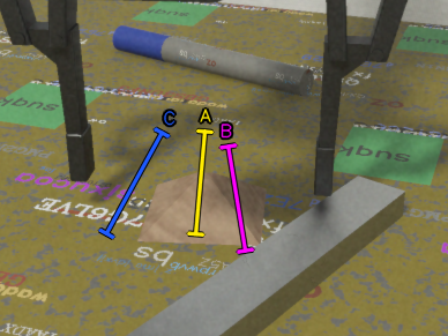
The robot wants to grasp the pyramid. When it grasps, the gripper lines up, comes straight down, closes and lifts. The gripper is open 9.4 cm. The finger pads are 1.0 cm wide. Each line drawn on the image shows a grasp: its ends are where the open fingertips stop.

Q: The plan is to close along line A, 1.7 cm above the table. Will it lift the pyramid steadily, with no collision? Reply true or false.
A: false
